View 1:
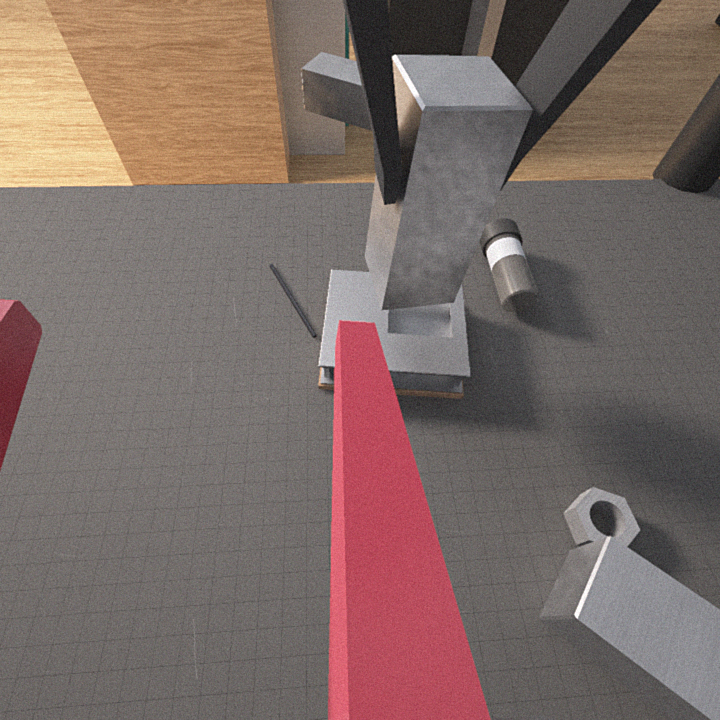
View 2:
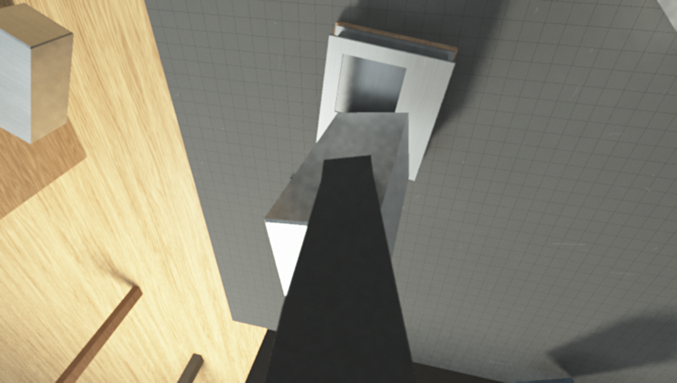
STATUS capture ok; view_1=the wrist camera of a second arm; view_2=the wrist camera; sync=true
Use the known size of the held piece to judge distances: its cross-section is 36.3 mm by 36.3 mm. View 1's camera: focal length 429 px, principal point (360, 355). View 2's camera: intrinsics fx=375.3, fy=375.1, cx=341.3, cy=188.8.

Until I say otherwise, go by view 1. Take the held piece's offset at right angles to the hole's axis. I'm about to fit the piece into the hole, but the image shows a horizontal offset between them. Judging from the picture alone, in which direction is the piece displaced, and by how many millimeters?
Left, 9 mm.
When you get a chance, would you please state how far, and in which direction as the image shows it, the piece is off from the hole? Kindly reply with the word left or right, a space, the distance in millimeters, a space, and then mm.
left 9 mm
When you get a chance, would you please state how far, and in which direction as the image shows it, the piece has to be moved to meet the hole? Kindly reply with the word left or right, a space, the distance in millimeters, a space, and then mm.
right 9 mm
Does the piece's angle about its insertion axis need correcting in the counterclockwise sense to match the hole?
No.
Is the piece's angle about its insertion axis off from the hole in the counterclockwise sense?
Yes.
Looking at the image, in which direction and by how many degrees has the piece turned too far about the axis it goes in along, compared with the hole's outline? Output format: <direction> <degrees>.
counterclockwise 15
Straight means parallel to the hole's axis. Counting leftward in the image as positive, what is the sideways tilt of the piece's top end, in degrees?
-3°
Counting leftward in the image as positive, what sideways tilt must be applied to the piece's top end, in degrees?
3°
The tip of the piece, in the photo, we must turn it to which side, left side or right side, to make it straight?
right
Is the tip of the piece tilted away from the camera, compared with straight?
No
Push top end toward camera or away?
toward
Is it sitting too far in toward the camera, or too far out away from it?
Too far in toward the camera
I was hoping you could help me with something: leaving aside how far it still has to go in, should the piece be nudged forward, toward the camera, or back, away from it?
back
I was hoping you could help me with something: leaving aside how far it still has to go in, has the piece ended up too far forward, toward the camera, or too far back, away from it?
forward
